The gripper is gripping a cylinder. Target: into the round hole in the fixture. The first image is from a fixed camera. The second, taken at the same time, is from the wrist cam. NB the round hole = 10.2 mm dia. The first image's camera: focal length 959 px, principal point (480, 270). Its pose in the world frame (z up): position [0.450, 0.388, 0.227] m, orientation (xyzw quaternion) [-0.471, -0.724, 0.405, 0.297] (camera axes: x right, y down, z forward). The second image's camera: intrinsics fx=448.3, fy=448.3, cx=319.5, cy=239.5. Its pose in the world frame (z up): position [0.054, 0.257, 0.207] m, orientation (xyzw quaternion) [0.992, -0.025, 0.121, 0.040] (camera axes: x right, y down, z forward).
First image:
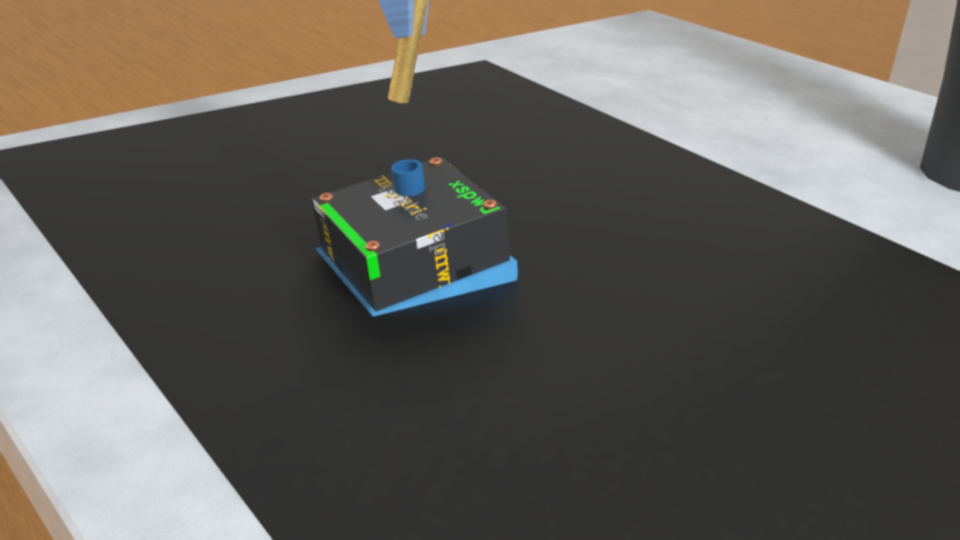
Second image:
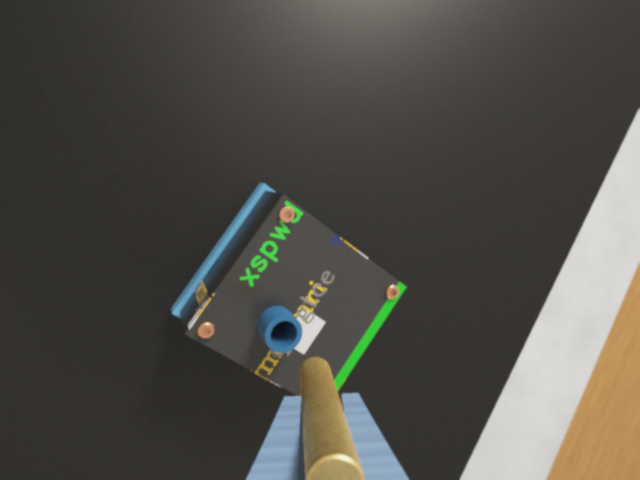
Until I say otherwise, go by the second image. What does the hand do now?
Tilt the cylinder's rear end 17° right and 11° down in the image, pivoting on its tip. Then push it straight in.
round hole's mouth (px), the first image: (406, 166)
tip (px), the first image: (398, 100)
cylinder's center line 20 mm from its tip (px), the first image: (406, 56)
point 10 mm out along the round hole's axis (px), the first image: (404, 147)
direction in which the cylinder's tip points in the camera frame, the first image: [-0.21, 0.90, 0.37]
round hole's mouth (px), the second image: (284, 334)
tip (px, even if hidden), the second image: (315, 372)
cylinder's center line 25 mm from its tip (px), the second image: (320, 399)
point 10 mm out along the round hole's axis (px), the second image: (292, 344)
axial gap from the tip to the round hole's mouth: 33 mm
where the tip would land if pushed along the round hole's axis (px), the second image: (284, 334)
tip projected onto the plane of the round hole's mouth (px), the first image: (406, 166)
